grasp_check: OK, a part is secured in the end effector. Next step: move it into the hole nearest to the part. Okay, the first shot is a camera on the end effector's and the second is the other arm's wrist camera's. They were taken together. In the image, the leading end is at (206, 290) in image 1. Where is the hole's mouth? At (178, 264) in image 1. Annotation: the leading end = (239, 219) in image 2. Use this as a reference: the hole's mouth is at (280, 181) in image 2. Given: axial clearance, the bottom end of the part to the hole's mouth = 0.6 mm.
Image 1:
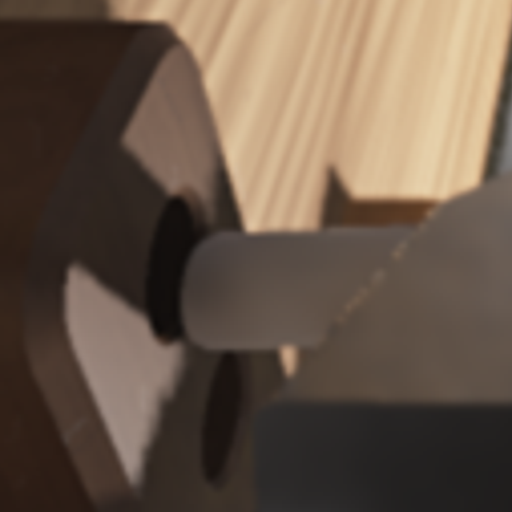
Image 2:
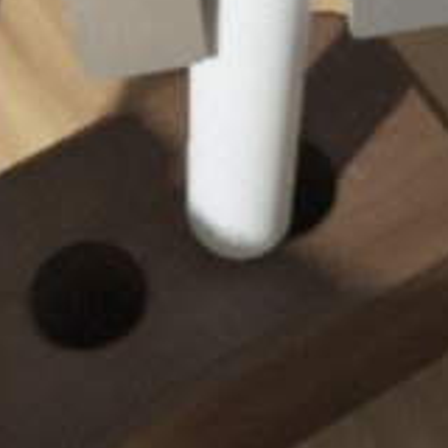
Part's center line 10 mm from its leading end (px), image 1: (330, 287)
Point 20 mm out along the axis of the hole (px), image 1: (445, 268)
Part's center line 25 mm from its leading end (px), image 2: (249, 39)
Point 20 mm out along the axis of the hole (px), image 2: (272, 60)
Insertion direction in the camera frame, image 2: [0.07, 0.55, 0.83]
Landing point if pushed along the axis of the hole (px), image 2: (239, 222)
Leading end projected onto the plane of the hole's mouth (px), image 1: (198, 290)
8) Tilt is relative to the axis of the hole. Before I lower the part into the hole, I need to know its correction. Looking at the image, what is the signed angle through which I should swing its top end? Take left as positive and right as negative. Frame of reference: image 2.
5°
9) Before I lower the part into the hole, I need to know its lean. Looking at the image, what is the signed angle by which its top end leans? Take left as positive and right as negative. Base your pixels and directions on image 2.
-5°
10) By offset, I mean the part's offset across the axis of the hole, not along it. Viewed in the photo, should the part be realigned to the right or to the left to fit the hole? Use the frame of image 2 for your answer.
Right
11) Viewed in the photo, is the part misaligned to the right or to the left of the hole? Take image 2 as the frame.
Left
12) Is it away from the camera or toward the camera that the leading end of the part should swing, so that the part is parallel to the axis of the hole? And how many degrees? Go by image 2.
Away, 5°
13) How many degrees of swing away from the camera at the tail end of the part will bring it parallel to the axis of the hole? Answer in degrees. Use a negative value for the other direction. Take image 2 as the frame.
-5
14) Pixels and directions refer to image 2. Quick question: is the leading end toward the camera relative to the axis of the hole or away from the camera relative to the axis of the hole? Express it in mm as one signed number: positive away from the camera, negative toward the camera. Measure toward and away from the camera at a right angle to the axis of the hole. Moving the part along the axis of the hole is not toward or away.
-4
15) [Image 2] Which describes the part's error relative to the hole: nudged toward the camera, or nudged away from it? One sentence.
It's nudged toward the camera.
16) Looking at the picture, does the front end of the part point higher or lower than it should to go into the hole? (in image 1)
lower
